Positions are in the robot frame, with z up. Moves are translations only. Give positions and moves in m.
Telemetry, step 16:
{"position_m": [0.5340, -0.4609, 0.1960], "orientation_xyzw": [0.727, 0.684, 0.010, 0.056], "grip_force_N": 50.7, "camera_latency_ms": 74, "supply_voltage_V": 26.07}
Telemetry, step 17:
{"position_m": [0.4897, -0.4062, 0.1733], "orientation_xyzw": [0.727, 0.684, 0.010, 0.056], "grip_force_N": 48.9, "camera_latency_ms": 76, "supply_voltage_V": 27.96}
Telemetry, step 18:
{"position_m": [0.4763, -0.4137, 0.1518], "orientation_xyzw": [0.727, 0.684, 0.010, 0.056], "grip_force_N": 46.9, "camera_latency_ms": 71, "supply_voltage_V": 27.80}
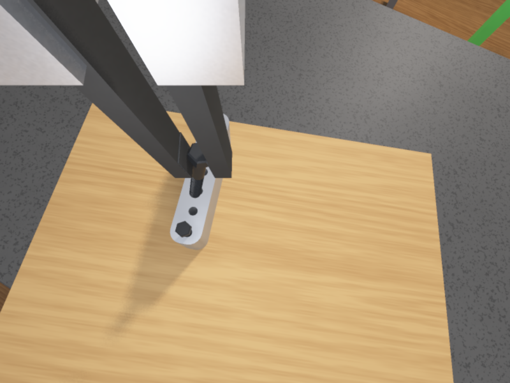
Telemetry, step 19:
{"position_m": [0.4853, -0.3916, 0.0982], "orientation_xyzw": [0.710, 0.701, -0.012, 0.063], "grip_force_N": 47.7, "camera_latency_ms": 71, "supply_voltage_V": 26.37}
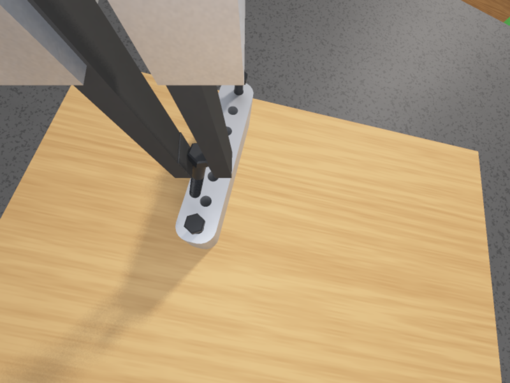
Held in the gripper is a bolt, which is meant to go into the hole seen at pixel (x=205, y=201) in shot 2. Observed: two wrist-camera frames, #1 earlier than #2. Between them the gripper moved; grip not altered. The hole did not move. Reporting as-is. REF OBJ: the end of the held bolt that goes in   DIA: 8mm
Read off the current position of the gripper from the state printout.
[0.4853, -0.3916, 0.0982]

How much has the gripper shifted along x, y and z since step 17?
[-0.0044, 0.0146, -0.0751]

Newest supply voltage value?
26.37 V
